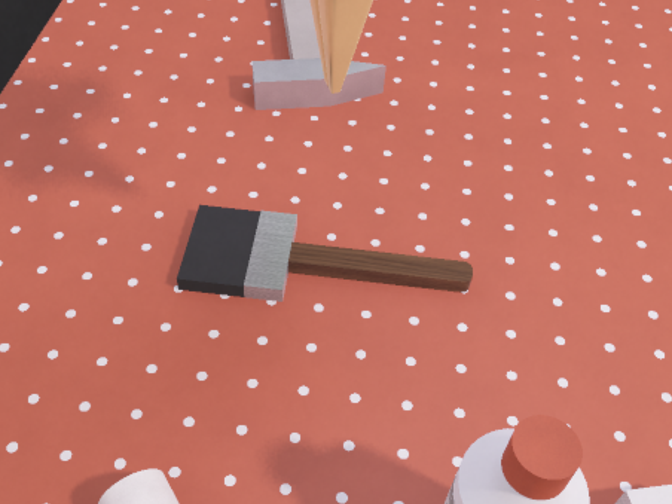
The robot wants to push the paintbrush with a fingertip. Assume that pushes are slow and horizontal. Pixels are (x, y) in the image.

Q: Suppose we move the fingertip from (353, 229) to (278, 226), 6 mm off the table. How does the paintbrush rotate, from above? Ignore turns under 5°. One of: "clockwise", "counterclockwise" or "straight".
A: counterclockwise
